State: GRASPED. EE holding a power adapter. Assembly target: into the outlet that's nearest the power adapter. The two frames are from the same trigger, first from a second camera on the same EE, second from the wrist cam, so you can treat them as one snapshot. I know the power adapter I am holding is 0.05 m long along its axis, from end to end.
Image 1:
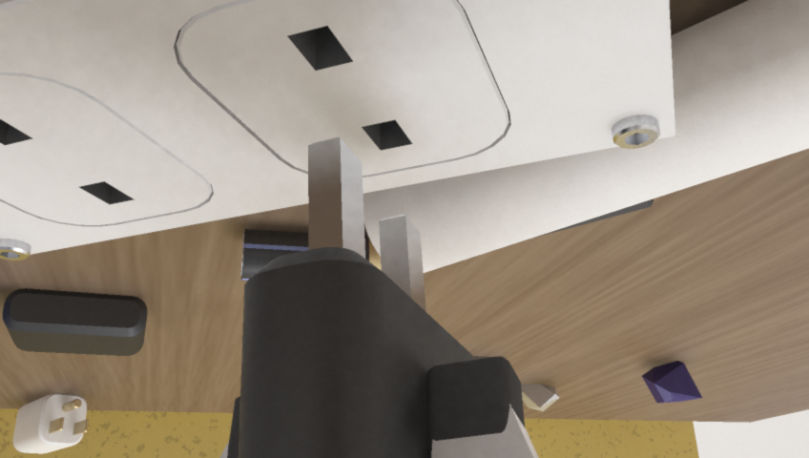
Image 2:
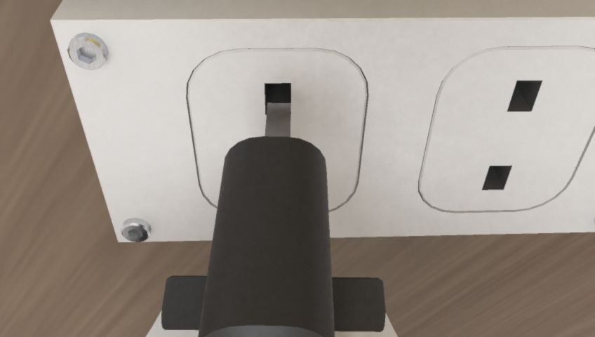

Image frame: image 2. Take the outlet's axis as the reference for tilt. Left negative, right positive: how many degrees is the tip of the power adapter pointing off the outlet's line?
2°
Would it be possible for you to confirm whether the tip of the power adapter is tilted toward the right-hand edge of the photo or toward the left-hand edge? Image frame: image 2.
It is tilted toward the right-hand edge.
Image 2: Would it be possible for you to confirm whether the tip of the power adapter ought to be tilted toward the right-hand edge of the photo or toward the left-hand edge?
It ought to be tilted toward the left-hand edge.
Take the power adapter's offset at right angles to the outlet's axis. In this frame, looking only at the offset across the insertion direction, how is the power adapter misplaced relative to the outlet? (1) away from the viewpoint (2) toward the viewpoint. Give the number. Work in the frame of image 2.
2
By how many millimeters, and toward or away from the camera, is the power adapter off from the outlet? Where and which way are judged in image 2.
5 mm toward the camera.
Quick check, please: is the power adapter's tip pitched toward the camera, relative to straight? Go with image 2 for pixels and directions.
Yes
